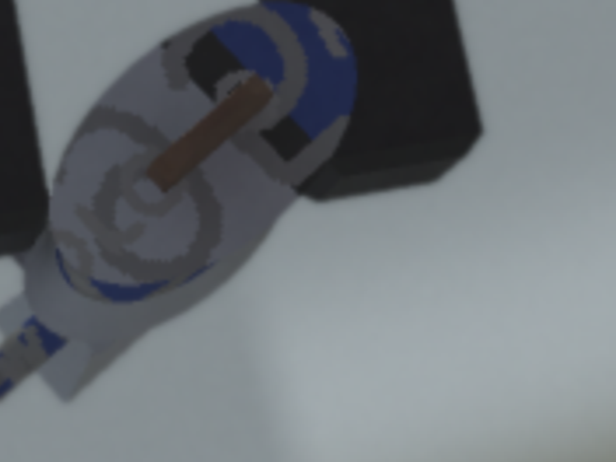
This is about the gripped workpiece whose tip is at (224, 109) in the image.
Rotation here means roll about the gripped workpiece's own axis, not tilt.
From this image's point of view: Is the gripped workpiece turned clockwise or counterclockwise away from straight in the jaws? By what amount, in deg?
counterclockwise, 32°

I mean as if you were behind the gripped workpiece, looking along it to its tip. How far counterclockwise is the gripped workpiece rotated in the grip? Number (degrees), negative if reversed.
-32

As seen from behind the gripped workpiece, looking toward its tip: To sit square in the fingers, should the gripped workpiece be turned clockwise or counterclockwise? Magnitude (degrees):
counterclockwise, 32°

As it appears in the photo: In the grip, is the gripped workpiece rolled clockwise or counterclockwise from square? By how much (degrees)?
counterclockwise, 32°
